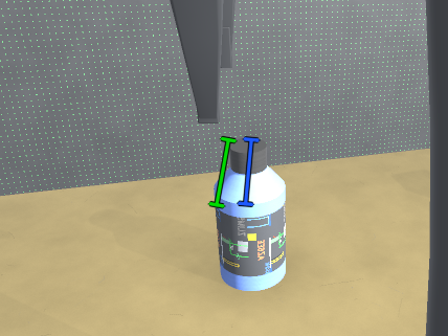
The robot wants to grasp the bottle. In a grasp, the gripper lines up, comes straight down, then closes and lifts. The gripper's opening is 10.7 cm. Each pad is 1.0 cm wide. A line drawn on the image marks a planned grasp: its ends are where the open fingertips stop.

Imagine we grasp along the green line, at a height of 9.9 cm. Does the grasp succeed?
No.
